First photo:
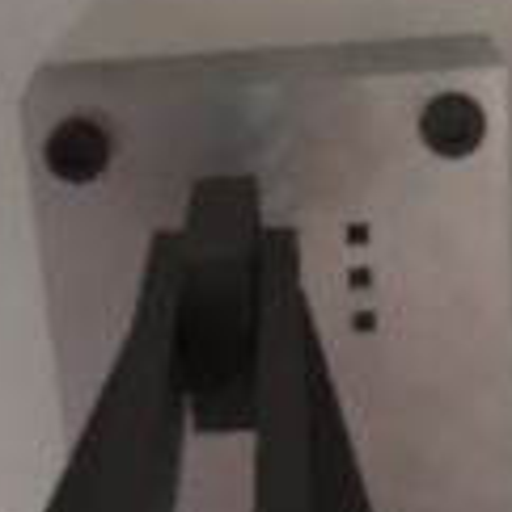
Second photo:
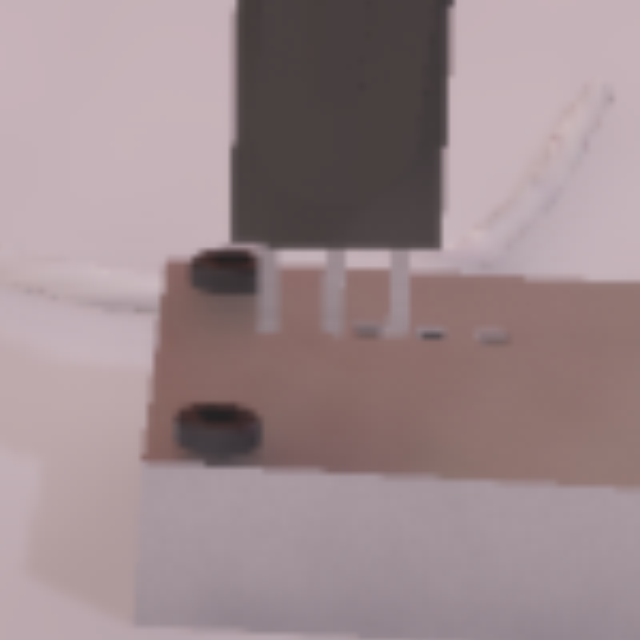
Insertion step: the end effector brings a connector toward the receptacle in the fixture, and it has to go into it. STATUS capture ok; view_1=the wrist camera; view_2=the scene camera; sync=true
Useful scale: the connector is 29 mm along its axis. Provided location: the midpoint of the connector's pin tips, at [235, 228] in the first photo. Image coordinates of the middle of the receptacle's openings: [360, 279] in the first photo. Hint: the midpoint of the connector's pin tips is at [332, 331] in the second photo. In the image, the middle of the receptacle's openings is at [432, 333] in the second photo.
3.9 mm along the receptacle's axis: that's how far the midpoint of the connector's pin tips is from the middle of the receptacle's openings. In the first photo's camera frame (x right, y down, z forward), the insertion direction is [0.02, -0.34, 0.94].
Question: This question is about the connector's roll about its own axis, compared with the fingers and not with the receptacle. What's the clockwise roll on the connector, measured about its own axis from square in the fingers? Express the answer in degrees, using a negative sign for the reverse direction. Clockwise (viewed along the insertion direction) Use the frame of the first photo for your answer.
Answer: -3
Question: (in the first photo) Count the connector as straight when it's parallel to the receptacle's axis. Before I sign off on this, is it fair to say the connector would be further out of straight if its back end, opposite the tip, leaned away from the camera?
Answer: No
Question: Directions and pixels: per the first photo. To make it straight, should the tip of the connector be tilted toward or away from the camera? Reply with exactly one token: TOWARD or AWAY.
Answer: TOWARD
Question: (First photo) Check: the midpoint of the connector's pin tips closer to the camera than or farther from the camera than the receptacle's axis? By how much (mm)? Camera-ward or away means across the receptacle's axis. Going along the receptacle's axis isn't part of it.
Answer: 7.4 mm closer
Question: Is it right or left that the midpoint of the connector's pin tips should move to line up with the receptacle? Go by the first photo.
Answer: Right
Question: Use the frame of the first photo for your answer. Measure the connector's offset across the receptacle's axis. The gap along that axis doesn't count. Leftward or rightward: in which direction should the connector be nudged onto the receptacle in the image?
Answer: Rightward
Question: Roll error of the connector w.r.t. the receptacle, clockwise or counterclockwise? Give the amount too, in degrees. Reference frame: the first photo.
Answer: 0°
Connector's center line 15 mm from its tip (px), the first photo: [229, 283]
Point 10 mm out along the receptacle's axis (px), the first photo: [364, 320]
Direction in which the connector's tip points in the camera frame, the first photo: [0.02, -0.30, 0.95]
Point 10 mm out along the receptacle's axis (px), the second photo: [442, 212]
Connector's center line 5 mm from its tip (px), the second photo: [334, 269]
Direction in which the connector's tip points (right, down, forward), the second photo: [0.02, 0.88, 0.48]
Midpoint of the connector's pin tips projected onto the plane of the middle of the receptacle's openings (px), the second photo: [329, 378]
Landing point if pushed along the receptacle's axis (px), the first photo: [237, 214]
